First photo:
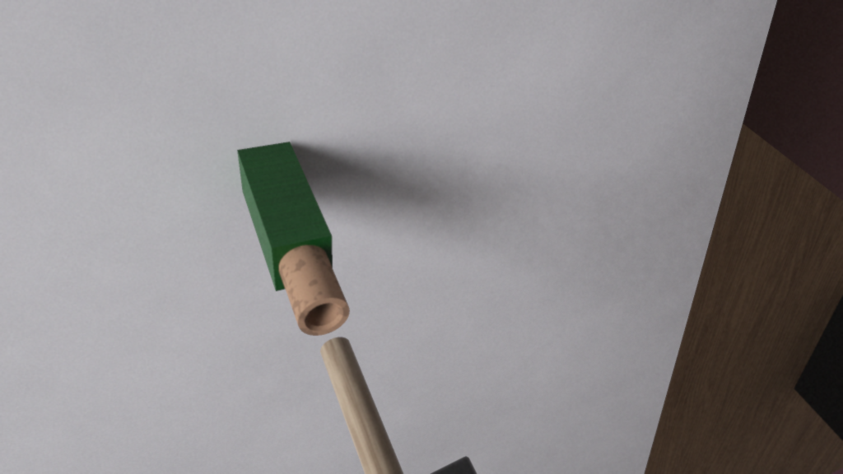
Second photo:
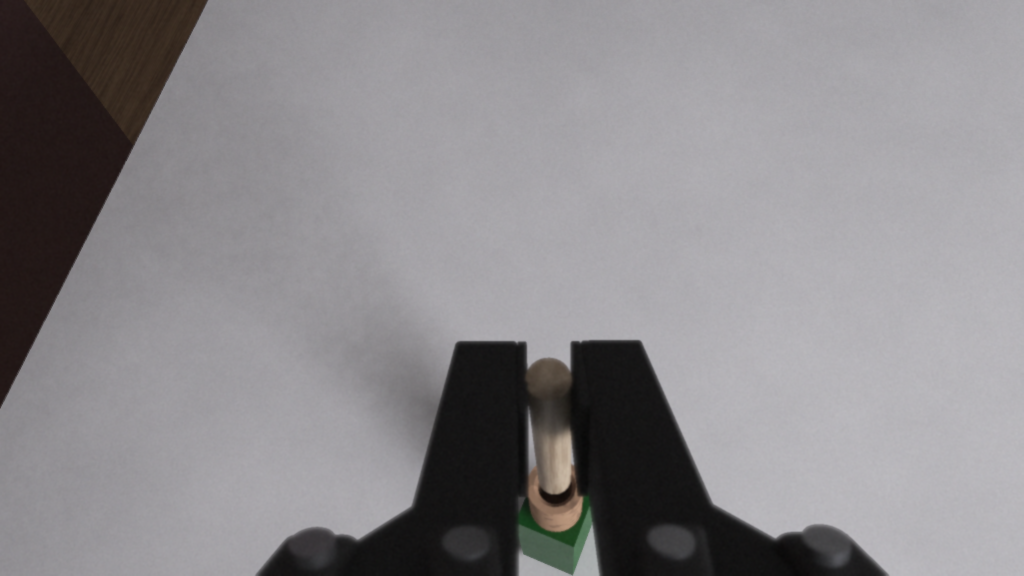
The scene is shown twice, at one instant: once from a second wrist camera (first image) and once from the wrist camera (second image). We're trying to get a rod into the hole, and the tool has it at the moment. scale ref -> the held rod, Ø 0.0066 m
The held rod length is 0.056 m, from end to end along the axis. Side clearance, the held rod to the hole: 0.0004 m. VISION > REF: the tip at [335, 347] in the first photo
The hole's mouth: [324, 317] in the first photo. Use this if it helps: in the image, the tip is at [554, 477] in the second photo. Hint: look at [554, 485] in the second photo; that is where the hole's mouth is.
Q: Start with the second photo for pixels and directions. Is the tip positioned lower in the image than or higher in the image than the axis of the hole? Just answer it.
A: Lower
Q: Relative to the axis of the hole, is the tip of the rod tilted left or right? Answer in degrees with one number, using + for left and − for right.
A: 0
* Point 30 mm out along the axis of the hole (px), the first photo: [366, 426]
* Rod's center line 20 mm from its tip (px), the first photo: [364, 423]
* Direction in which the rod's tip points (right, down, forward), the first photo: [-0.37, -0.63, 0.68]
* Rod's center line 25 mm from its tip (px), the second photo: [552, 442]
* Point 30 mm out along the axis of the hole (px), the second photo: [552, 444]
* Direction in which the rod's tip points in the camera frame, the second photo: [0.06, 0.45, 0.89]
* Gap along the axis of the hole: 0.97 cm
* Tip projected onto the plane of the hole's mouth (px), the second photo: [555, 489]
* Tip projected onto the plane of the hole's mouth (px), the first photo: [322, 315]
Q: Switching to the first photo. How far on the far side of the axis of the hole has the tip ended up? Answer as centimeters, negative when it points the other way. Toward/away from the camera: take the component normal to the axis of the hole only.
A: -0.08
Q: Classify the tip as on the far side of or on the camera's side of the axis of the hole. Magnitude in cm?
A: 0.08 cm to the camera's side
